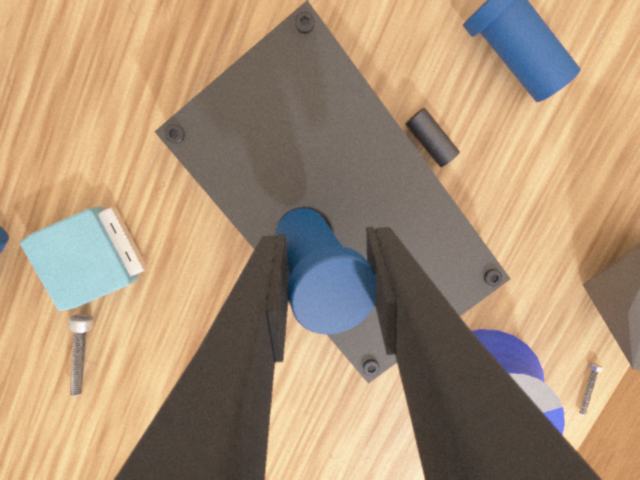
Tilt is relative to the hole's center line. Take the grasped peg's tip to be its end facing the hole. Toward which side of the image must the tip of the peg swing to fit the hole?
Right

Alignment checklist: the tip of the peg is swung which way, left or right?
left

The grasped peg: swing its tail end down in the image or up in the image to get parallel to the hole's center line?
up

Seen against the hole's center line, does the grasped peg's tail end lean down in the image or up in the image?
down

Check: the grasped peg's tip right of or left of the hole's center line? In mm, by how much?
left, 1 mm

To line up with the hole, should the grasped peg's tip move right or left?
right

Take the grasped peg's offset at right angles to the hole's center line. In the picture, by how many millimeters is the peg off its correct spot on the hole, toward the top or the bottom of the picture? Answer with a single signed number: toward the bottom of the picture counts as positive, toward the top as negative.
-3 mm

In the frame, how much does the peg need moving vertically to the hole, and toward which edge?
3 mm, toward the bottom edge
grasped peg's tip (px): (301, 232)
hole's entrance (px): (304, 235)
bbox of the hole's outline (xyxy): [275, 206, 332, 263]
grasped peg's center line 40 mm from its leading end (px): (334, 293)
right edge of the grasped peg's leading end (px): (326, 229)
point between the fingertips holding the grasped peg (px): (327, 252)
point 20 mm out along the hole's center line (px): (303, 245)
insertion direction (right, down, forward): [-0.03, -0.18, 0.98]
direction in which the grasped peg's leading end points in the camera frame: [-0.26, -0.42, 0.87]
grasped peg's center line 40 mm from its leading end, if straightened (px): (298, 258)
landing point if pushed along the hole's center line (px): (302, 226)
